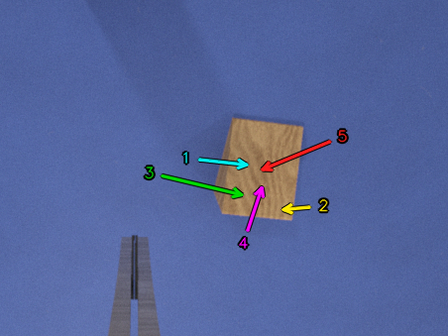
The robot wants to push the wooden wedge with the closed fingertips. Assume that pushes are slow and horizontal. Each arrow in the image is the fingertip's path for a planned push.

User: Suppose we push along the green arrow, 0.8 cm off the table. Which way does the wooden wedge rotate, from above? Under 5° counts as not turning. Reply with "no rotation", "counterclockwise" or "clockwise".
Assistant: counterclockwise

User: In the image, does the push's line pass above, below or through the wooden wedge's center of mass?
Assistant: Below it

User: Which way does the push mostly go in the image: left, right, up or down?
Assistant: right

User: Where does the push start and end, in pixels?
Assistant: From (162, 175) to (241, 194)
